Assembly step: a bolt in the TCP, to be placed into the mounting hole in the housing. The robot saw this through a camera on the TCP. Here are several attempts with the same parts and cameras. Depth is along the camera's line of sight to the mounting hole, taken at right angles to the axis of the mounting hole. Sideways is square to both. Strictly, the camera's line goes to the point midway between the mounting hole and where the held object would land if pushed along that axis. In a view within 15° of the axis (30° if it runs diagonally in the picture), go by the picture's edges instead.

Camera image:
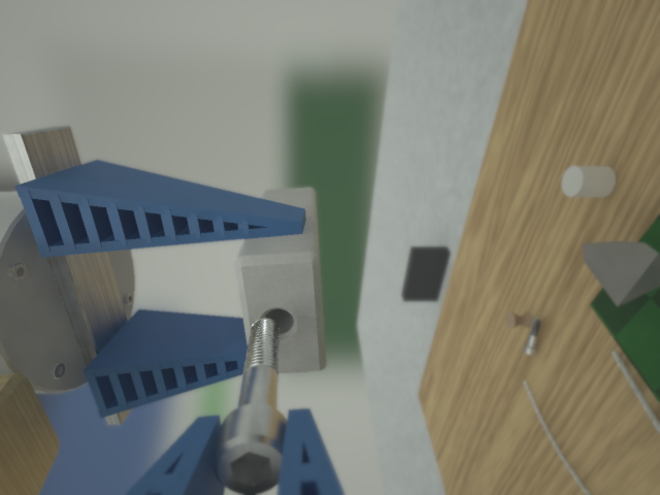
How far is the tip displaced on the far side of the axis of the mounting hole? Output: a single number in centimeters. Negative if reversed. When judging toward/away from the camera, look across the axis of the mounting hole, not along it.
0.09

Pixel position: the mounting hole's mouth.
(278, 324)

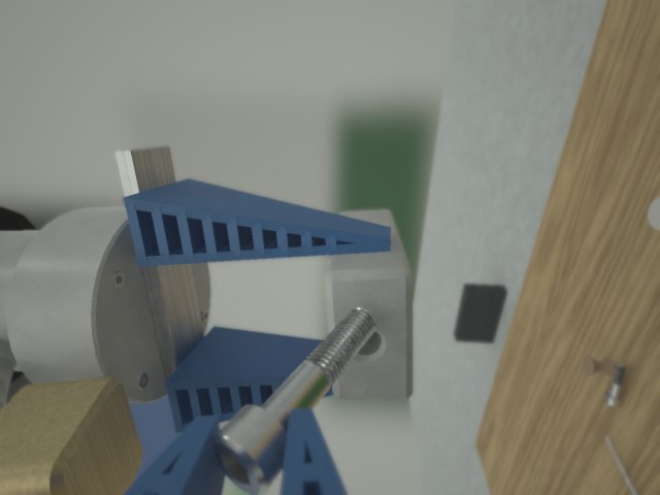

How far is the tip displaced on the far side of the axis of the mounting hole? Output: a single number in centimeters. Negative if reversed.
-0.86

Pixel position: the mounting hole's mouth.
(365, 344)

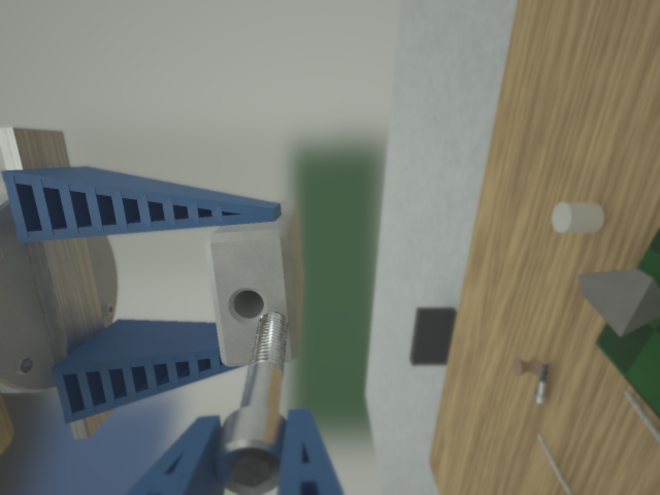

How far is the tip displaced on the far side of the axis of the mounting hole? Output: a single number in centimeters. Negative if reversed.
0.12

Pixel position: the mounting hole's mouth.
(248, 306)

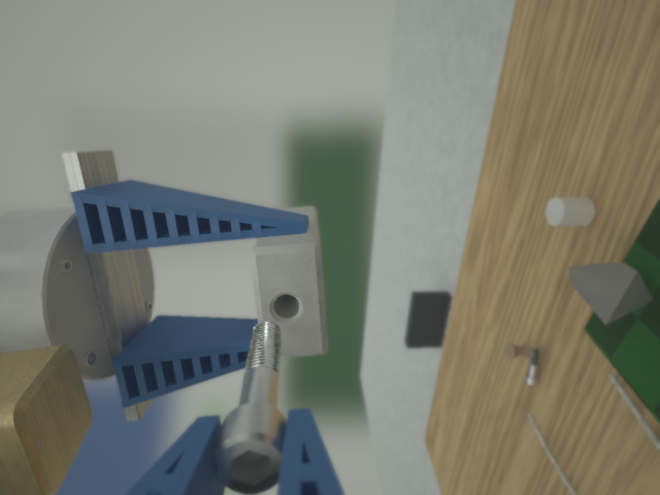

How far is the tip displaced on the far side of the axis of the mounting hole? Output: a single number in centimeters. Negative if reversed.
-0.06

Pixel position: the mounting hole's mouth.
(286, 308)

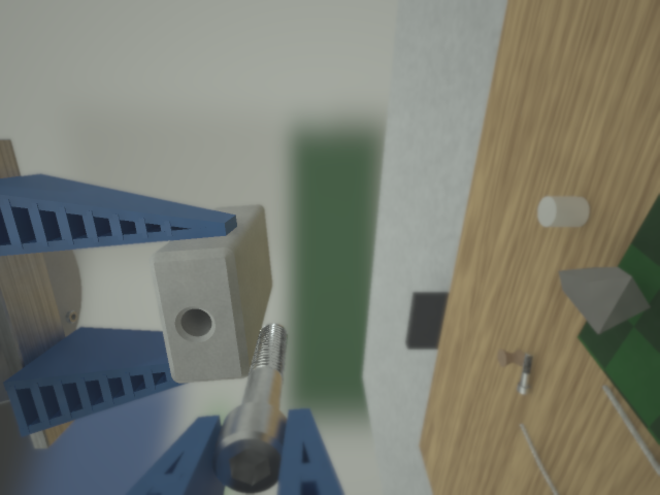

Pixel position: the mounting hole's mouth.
(195, 324)

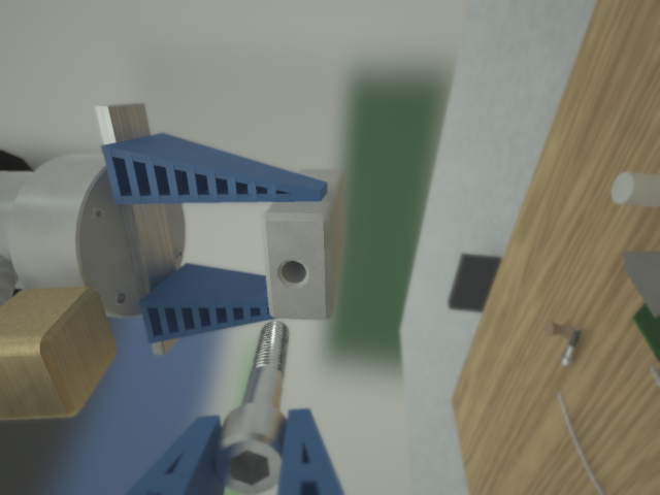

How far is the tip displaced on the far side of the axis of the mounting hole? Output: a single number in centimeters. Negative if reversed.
0.42

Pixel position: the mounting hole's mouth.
(293, 273)

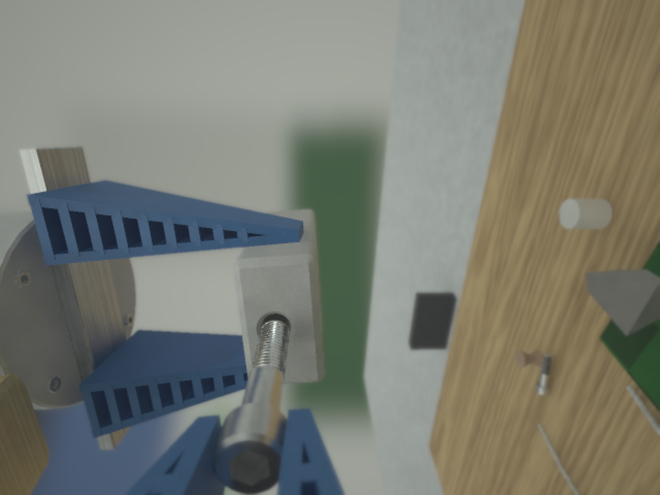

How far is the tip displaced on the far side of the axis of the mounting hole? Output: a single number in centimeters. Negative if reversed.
0.00

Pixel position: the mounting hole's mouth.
(275, 329)

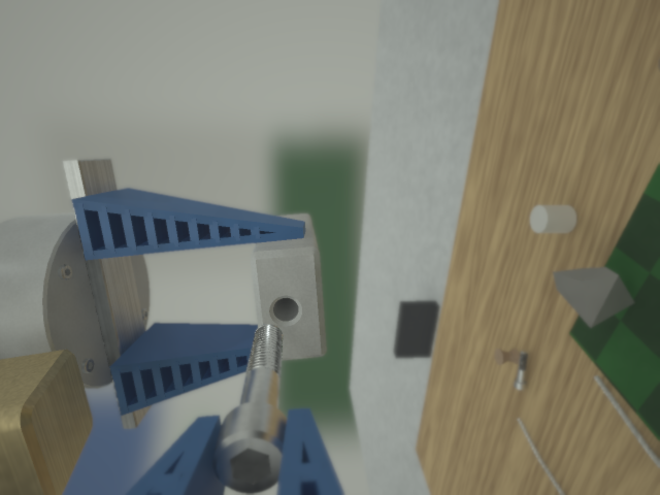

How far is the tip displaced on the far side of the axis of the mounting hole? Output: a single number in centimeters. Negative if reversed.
-0.14

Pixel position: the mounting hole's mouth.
(285, 311)
